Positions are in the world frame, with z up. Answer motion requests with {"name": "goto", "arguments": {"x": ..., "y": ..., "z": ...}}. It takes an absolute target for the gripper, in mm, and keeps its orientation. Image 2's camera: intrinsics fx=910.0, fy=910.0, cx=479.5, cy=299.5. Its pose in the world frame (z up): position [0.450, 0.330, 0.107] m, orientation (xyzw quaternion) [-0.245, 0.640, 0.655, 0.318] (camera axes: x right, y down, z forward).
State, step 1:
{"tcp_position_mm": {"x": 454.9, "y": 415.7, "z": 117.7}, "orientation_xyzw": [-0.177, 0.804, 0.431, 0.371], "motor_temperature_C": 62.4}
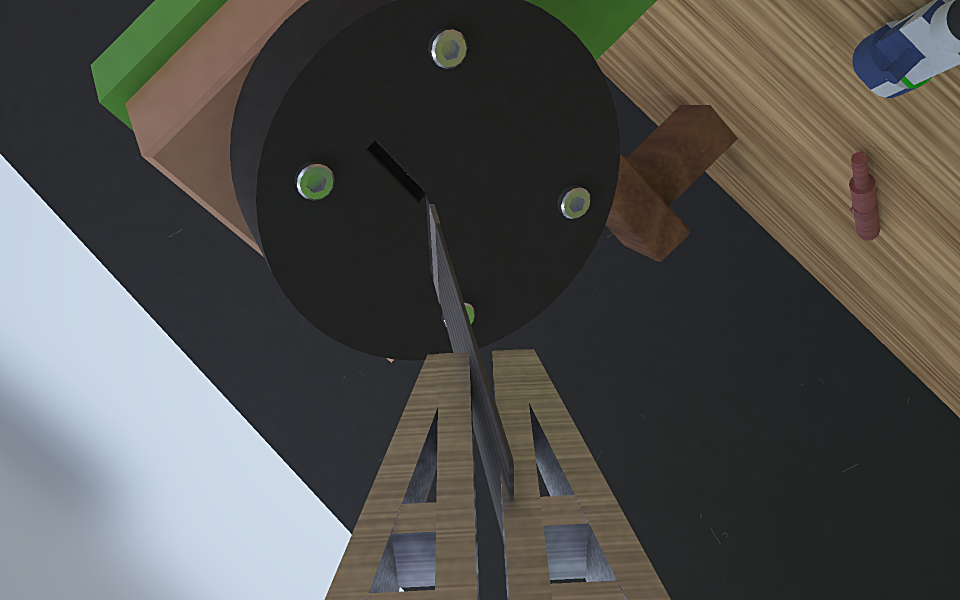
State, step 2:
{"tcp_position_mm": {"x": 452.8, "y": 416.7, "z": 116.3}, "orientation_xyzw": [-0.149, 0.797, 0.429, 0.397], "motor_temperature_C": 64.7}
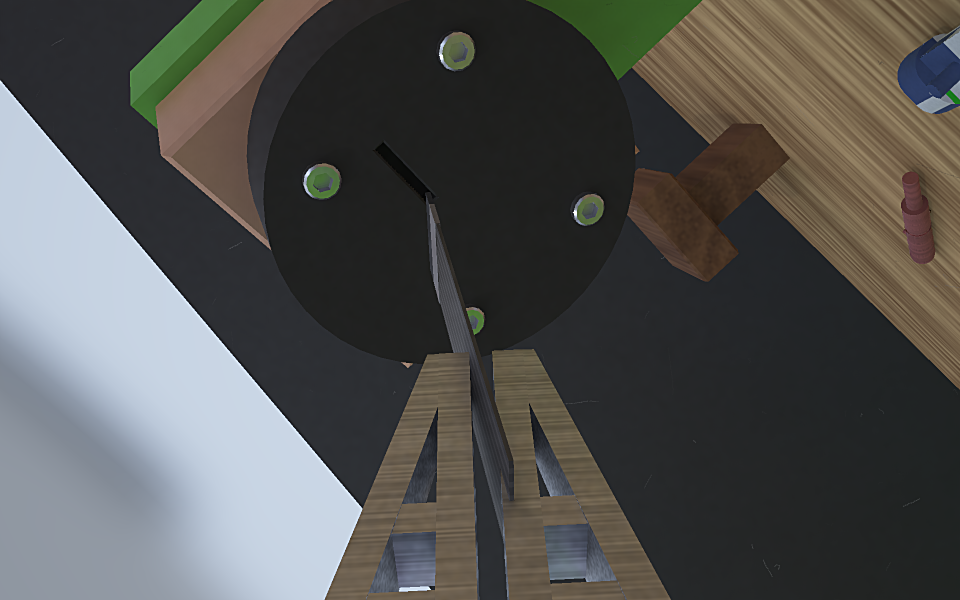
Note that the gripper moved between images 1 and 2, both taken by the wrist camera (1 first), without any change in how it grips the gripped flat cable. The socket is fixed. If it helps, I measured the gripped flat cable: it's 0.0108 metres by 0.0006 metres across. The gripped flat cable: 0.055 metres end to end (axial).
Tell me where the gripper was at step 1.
{"x": 454.9, "y": 415.7, "z": 117.7}
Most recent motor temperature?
64.7 C
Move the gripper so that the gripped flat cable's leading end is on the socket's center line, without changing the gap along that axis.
{"name": "goto", "arguments": {"x": 453.6, "y": 416.1, "z": 113.8}}
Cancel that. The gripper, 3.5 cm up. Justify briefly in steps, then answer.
Now at {"x": 452.8, "y": 416.7, "z": 116.3}
Move by {"x": 0.0, "y": 0.0, "z": 35.0}
x: 452.8 + 0.0 = 452.8
y: 416.7 + 0.0 = 416.7
z: 116.3 + 35.0 = 151.3
=> {"name": "goto", "arguments": {"x": 452.8, "y": 416.7, "z": 151.3}}
